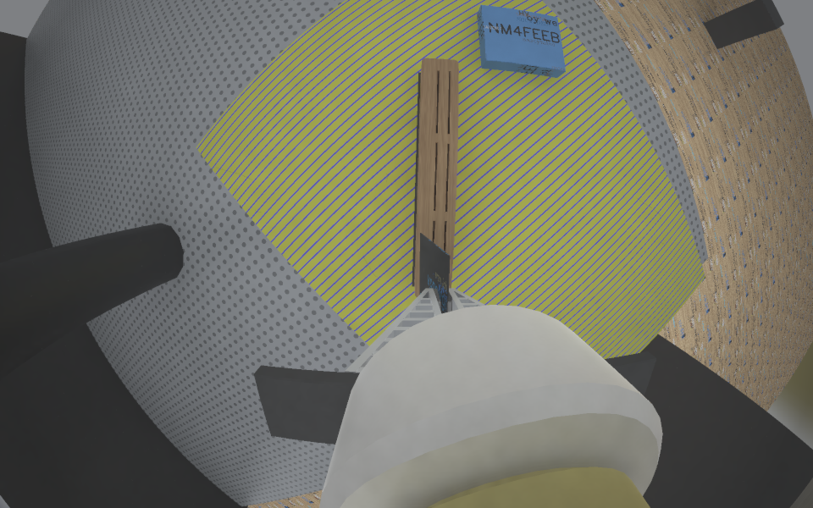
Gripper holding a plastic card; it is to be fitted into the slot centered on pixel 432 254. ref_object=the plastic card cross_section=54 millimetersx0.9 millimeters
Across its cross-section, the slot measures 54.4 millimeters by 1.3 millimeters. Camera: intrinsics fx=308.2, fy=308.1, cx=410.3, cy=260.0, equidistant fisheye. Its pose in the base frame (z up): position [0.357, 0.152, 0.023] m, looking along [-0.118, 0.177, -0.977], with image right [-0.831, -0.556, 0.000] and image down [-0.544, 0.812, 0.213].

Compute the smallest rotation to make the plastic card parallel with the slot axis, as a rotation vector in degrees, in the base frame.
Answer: [-4, 7, 0]
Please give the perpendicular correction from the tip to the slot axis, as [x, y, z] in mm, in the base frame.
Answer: [-4.1, -12.5, 0.0]
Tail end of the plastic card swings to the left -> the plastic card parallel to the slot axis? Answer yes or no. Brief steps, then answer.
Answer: Tip at [420, 267]
50 mm back along its center line: [433, 286]
If it were straight, that would be at [422, 285]
The difference has a component of 10.8 px to the right
At about 1.59 px/mm, that's 10.8 / 1.59 = 6.8 mm
Its tail end leans asin(6.8 / 50) = 8° that way, so its tip points to the left
So: Yes
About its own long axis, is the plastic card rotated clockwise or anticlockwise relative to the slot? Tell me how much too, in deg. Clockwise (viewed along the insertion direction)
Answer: 2° anticlockwise
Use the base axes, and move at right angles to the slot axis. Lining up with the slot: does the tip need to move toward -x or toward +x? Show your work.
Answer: Move to the right ≈ 10.3 mm, along [-0.83, -0.56, 0.00]
Move toward the bottom of the picture ≈ -8.1 mm, along [-0.56, 0.83, 0.00]
x: 10.3 × -0.83 + -8.1 × -0.56 = -4.0 mm
So: -x
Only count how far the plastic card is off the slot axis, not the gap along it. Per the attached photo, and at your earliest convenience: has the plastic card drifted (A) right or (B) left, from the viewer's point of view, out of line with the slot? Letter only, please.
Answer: B
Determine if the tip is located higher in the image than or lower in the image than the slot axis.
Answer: Lower
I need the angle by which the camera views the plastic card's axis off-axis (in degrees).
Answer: 17
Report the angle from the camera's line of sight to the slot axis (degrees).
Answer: 12
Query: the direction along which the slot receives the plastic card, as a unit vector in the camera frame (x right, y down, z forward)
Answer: [0.00, -0.21, 0.98]
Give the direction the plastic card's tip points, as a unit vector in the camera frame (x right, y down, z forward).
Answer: [-0.14, -0.22, 0.97]
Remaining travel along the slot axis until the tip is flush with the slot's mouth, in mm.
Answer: Unclear when looking along the axis: roughly 0 to 23 mm. A look from the side would settle it.
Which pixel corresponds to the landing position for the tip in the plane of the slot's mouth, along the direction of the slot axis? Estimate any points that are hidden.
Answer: [419, 264]
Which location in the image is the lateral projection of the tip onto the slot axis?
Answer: [433, 256]
